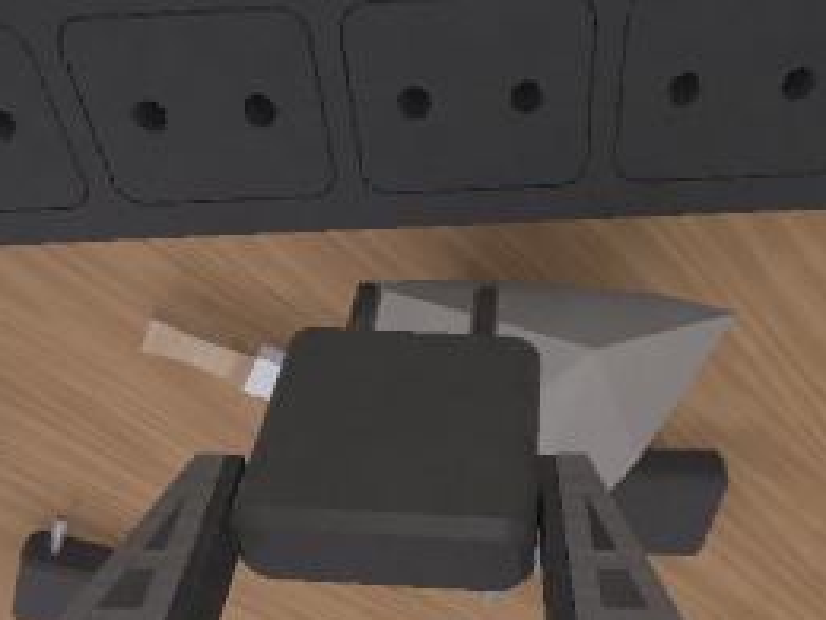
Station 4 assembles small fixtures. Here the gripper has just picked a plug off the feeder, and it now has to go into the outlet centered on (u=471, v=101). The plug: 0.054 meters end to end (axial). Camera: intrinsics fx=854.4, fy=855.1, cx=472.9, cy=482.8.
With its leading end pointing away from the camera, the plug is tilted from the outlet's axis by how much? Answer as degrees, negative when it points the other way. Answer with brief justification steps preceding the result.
If it were straight, the plug would be seen about 36° from end-on
It's seen about 36° from end-on
Its tail end leans 36 - 36 = 0°
=> 0
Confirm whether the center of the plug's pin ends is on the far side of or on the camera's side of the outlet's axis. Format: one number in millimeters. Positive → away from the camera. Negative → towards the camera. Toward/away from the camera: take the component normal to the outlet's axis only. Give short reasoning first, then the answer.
Leading end at (428, 293), outlet at (471, 101)
Gap along the axis ≈ 29.7 mm
Pushed straight in, it lands at (432, 196)
Its miss has a component of 96.0 px away from the camera
Scale that way ≈ 5.39 px/mm
Offset = 96.0 / 5.39 = 17.8 mm
=> +17.8
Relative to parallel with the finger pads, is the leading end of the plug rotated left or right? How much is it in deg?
4 deg right
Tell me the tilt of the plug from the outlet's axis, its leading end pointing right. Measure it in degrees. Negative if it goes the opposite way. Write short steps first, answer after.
Leading end at (428, 293)
50 mm back along its center line: (384, 535)
If it were straight, that would be at (416, 540)
The difference has a component of 31.9 px left
At about 8.18 px/mm, that's 31.9 / 8.18 = 3.9 mm
Its tail end leans asin(3.9 / 50) = 4° that way, so its leading end points right
=> +4
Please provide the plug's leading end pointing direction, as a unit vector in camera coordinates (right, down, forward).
[0.07, -0.74, 0.67]
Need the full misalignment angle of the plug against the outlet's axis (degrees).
5
